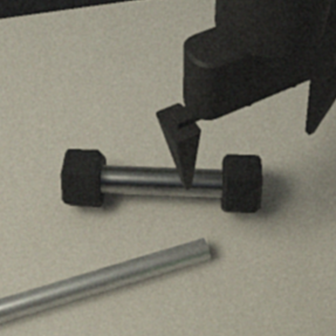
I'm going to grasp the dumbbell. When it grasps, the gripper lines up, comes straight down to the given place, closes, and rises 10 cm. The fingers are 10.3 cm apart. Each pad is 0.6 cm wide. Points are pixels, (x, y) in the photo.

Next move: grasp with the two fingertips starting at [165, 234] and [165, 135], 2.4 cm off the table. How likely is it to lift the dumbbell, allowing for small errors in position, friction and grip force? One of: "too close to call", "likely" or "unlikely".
too close to call
